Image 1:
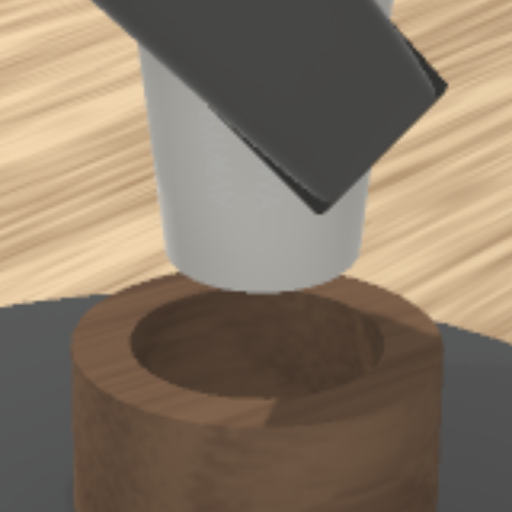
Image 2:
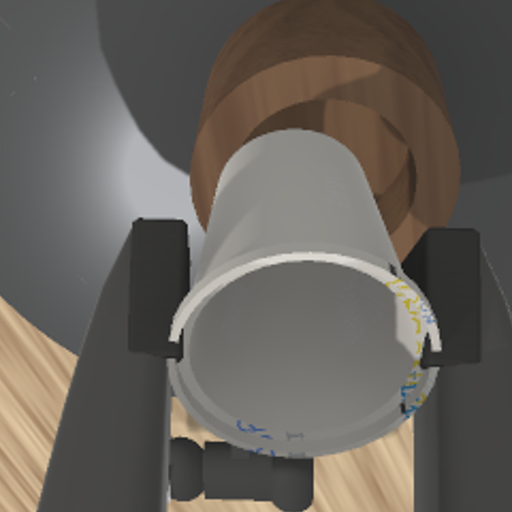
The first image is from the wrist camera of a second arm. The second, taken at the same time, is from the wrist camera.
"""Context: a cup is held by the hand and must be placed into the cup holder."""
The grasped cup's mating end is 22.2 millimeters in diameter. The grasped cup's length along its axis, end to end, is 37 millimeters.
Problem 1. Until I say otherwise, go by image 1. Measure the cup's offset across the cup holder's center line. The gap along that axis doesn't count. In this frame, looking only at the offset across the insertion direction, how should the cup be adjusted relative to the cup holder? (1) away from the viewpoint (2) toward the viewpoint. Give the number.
2

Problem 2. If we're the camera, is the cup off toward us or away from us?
away from us

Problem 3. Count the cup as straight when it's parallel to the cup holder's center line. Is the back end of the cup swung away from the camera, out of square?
No

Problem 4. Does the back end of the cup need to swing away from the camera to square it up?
Yes

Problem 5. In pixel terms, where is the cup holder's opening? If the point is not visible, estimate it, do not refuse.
[257, 340]

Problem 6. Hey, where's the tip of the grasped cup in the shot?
[262, 246]

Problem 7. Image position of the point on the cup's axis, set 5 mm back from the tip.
[262, 207]

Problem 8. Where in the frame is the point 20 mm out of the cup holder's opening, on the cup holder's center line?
[258, 176]

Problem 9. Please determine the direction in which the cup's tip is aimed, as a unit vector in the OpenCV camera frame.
[0.01, 0.90, 0.44]

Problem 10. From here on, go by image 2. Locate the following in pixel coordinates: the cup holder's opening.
[323, 185]

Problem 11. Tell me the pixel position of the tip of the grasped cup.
[291, 196]

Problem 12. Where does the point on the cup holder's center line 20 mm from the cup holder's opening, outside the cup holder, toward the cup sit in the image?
[324, 255]

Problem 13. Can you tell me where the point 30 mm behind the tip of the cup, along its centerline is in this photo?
[300, 325]

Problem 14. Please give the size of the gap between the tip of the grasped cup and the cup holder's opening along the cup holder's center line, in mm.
9.1 mm

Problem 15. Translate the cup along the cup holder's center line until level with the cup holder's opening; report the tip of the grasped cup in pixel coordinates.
[292, 167]

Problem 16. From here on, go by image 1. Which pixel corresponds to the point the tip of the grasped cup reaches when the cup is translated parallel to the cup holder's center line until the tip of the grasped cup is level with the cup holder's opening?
[261, 319]
